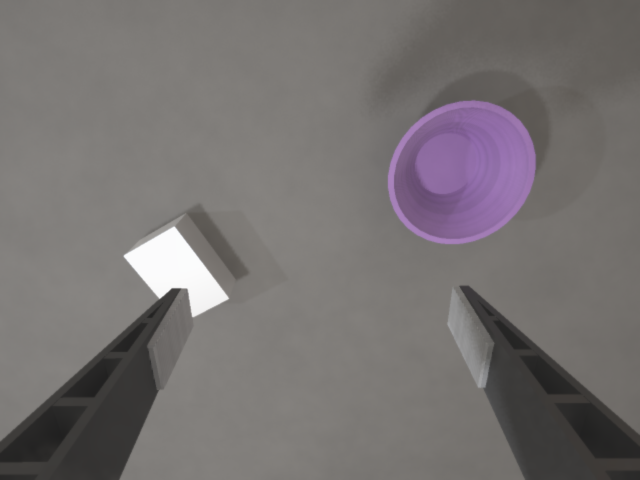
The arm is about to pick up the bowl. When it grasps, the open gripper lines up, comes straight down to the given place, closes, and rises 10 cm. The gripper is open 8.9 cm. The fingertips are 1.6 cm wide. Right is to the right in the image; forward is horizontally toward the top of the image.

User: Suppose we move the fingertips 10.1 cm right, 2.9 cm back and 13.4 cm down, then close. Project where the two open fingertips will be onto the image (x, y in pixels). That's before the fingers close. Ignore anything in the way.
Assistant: [404, 234] and [537, 233]

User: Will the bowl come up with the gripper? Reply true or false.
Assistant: false

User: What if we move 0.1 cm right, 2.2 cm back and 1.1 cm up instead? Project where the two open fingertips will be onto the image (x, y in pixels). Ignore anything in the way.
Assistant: [191, 379] and [453, 377]

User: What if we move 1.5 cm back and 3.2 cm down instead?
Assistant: [216, 296] and [423, 295]

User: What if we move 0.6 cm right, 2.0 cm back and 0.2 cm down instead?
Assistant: [215, 349] and [456, 348]
